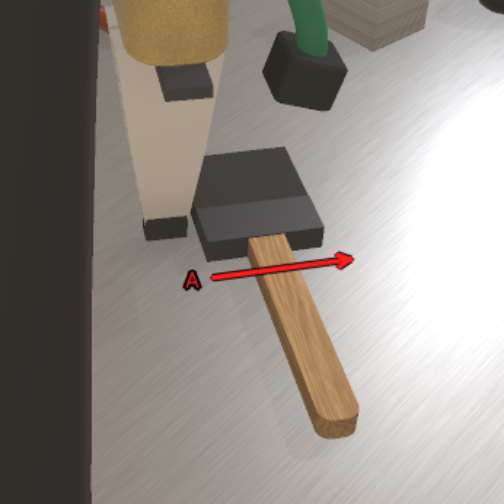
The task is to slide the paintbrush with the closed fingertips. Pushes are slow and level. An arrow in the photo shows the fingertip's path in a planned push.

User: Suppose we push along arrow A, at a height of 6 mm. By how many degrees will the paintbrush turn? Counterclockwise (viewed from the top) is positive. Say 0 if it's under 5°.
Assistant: 39
